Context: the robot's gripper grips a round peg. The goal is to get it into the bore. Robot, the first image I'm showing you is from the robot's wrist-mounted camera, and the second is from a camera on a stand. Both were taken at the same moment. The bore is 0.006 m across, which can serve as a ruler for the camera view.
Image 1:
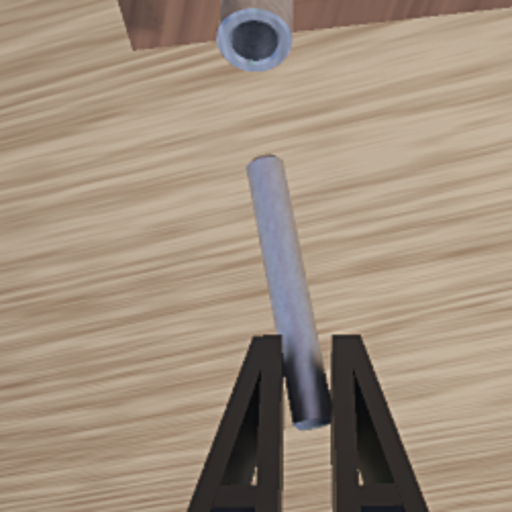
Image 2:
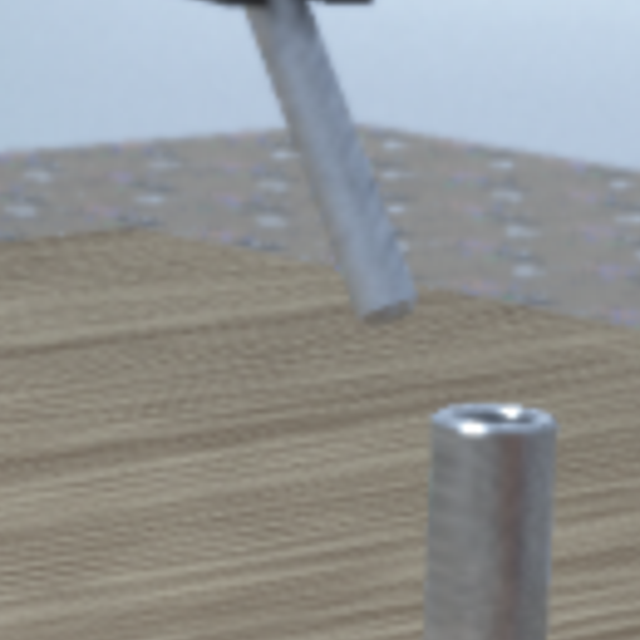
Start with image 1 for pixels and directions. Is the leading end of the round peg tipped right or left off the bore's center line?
Left
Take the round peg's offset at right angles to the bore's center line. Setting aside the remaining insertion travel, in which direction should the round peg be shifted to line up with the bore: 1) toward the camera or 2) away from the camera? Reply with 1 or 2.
1
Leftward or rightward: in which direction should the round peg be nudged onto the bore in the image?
Leftward
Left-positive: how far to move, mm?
2.1 mm
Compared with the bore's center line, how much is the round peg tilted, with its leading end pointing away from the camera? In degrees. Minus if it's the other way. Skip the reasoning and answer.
-26
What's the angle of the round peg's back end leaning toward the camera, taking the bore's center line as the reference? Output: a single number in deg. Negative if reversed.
-26
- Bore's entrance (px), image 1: [254, 42]
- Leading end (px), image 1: [263, 159]
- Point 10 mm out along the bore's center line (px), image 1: [250, 89]
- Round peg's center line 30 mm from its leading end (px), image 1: [307, 386]
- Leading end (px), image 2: [392, 319]
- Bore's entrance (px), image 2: [495, 415]
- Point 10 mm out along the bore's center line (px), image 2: [501, 284]
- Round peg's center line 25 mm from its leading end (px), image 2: [283, 25]
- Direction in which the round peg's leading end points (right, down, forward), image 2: [0.34, 0.93, -0.14]
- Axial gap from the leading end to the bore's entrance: 4.8 mm
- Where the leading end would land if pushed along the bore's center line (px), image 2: [389, 379]
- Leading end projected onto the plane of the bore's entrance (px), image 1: [264, 137]
